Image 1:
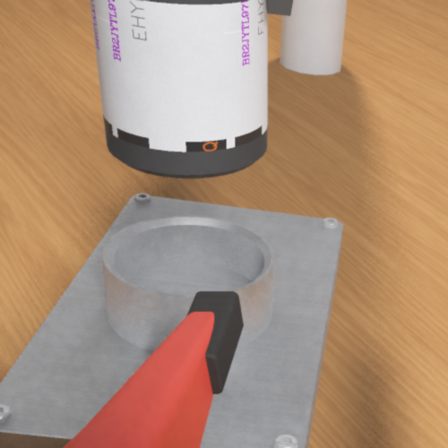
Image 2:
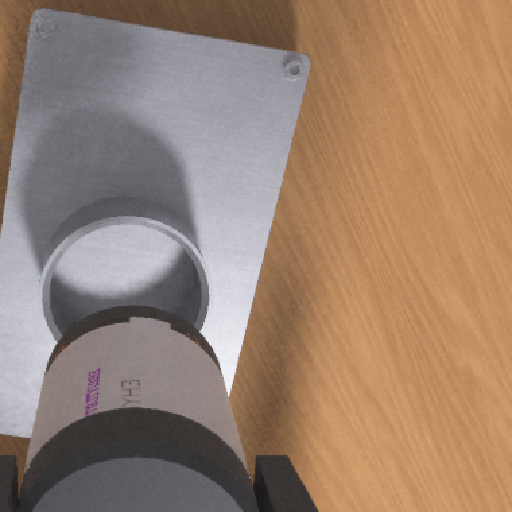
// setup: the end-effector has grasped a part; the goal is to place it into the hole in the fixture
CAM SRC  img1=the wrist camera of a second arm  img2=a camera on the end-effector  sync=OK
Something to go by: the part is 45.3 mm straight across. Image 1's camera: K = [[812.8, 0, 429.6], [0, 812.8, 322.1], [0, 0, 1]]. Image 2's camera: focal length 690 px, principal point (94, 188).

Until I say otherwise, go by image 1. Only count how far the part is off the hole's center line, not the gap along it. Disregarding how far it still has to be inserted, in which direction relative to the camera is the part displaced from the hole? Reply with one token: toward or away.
toward

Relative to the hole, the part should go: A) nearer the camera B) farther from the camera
B

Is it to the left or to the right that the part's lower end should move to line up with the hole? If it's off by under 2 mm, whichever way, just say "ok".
ok

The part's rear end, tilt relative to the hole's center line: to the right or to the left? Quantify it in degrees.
2° left

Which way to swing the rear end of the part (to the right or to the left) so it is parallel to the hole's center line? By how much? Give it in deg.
2° right
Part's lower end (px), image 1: (189, 149)
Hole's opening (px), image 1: (191, 253)
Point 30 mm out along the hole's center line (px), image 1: (190, 167)
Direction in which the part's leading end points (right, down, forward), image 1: [-0.11, 0.83, 0.55]
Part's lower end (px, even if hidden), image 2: (132, 383)
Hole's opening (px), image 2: (125, 299)
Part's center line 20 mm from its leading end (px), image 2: (134, 429)
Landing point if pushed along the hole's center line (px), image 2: (125, 317)
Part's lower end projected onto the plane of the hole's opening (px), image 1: (190, 262)
